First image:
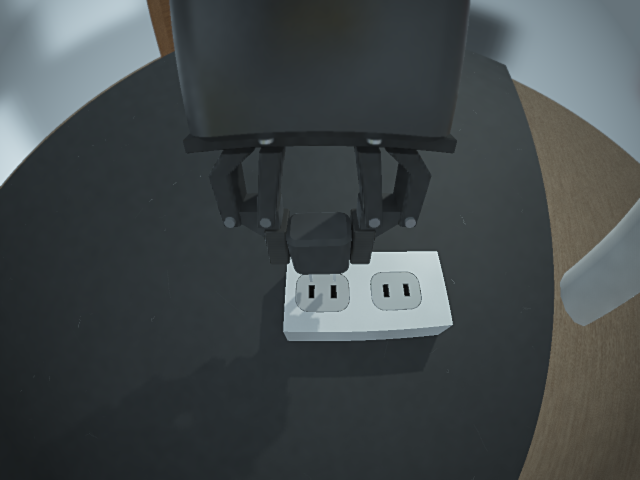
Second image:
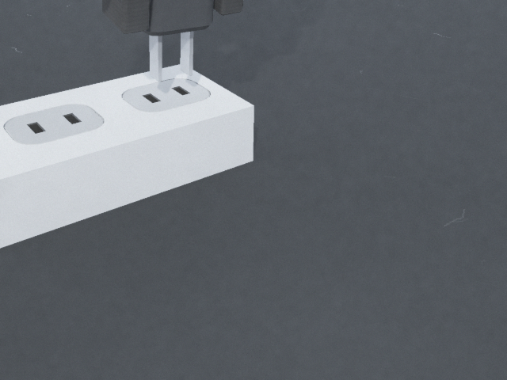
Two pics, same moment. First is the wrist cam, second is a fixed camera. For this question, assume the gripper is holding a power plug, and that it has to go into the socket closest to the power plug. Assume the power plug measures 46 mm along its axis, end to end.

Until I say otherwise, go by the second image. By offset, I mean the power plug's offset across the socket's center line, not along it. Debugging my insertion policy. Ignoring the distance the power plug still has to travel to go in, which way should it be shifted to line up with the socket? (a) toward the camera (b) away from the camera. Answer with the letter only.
b
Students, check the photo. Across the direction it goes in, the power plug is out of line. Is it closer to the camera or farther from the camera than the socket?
Closer
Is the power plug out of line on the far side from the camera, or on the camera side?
On the camera side, 4.5 mm.
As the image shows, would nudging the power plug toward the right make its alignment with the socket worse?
Yes
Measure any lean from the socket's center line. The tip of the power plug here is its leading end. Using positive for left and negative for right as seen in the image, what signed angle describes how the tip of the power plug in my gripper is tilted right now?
3°
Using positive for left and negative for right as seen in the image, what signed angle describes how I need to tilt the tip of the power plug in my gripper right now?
-3°
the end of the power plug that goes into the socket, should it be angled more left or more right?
right
